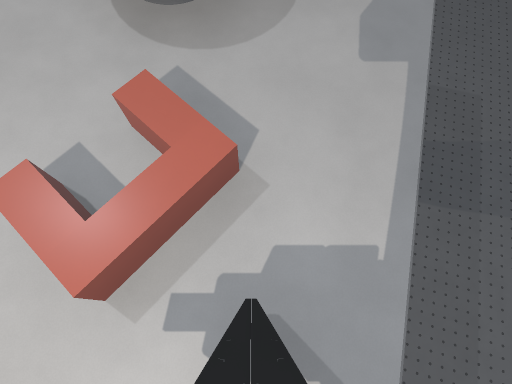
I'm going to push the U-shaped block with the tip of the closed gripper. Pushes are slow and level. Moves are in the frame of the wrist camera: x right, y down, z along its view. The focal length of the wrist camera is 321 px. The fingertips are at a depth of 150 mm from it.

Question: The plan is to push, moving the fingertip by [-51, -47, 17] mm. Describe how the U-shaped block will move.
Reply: It slides along with almost no turn.

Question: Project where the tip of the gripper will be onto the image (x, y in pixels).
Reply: [154, 207]

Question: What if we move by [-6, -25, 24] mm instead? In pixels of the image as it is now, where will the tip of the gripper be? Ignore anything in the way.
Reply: [240, 248]

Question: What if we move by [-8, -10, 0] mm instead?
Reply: [234, 289]

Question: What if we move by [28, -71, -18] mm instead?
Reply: [317, 152]
